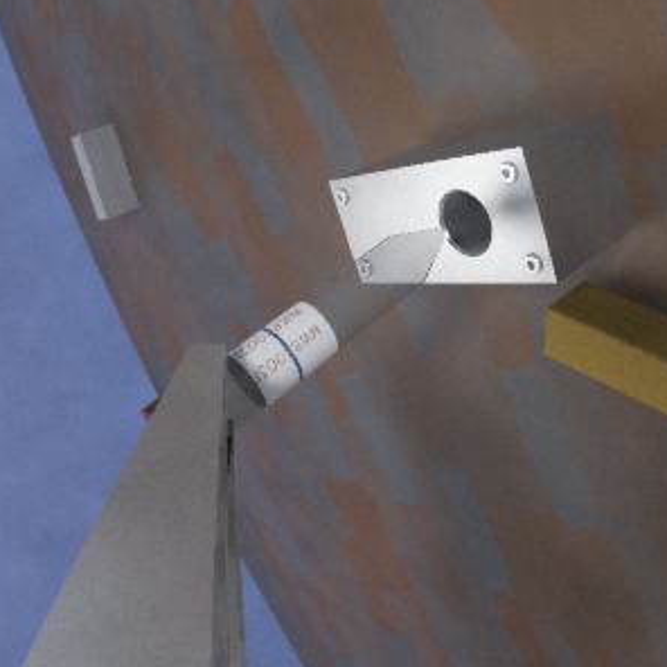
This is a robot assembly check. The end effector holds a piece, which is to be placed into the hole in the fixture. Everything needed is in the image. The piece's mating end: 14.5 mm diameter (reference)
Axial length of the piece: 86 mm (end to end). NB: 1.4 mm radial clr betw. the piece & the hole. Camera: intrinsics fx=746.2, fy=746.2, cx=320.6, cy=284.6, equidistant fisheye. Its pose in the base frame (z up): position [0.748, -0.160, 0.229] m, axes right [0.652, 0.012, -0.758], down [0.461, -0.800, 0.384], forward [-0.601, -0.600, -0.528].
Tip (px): (439, 233)
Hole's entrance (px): (464, 223)
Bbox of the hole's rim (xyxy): [440, 192, 489, 253]
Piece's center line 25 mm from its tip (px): (370, 286)
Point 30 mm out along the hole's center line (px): (385, 264)
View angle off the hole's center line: 46.2°
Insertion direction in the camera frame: [0.76, -0.38, 0.53]
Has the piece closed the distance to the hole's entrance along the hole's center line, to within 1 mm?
No
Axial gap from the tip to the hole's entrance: 10.7 mm
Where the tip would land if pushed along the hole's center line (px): (466, 219)
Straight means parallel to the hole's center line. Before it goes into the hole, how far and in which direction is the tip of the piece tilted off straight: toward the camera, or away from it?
8.1° toward the camera
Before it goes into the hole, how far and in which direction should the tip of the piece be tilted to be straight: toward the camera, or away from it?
8.1° away from the camera
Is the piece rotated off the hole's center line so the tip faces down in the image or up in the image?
Up
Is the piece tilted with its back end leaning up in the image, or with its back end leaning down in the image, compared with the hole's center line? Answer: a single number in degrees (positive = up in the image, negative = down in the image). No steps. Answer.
-8.5
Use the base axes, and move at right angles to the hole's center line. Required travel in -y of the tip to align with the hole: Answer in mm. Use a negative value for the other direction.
1.2
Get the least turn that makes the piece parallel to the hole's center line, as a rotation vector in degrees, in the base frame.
[-12, -1, 0]
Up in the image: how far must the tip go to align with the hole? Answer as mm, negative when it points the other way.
-0.6
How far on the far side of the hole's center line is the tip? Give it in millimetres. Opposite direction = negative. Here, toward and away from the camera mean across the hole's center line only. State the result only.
-1.1
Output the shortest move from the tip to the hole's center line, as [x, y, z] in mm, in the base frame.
[-0.3, -1.2, 0.0]
